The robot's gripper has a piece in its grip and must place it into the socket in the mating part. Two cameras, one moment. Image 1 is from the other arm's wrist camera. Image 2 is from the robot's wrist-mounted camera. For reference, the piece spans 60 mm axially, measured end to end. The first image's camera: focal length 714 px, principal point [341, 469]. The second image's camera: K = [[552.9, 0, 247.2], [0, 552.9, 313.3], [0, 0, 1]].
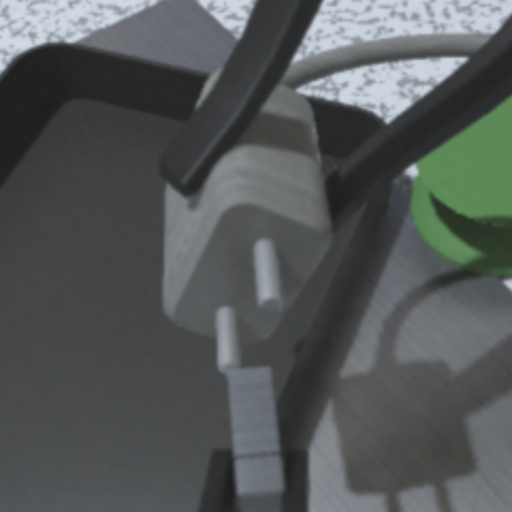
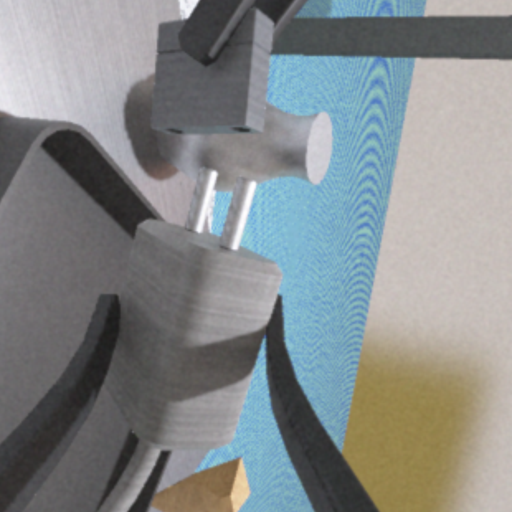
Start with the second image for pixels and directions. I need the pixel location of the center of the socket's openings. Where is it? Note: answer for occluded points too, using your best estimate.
[205, 130]
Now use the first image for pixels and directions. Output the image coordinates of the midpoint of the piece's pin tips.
[248, 338]
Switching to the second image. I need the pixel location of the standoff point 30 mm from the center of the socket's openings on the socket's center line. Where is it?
[194, 259]
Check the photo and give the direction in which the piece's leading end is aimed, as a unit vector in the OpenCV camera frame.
[0.28, -0.94, -0.21]
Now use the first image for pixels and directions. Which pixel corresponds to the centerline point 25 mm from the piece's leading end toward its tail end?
[243, 250]
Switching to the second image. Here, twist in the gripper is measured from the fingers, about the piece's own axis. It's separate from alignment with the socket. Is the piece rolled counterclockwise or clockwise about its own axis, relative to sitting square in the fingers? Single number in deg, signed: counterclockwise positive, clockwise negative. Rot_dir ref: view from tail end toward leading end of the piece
-31
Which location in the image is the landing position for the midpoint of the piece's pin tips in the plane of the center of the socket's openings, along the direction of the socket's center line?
[231, 129]
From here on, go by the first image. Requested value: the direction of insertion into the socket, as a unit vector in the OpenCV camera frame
[0.13, 0.93, -0.35]
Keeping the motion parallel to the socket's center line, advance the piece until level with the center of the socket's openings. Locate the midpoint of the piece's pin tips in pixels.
[253, 383]
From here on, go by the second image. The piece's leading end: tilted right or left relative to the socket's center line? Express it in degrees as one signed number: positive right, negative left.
10
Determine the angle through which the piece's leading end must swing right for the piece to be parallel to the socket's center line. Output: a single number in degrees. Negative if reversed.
-10
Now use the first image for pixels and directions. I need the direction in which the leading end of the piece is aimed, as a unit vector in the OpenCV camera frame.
[0.12, 0.84, -0.53]
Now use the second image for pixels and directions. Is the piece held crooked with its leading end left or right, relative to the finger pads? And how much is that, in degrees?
16 degrees right
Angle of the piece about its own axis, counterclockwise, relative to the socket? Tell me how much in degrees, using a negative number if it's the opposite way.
27
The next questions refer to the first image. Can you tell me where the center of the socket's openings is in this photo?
[252, 402]
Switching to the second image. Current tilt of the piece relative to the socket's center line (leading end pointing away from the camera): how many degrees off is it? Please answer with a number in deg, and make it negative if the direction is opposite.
-6
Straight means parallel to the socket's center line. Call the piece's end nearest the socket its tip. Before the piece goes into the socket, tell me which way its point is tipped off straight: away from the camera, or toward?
Toward
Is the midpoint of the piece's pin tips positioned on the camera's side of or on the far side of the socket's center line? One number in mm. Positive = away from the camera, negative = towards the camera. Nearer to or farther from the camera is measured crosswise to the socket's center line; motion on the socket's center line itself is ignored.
-4.8
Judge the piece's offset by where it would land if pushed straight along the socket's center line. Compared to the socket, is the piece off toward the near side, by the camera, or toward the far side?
Toward the near side, 4.8 mm.
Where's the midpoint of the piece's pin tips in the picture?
[227, 173]
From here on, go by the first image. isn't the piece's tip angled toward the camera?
yes
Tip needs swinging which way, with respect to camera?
Away from the camera.
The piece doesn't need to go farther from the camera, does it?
Yes, it does.
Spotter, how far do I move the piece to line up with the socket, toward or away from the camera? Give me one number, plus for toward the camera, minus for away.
-7.6 mm
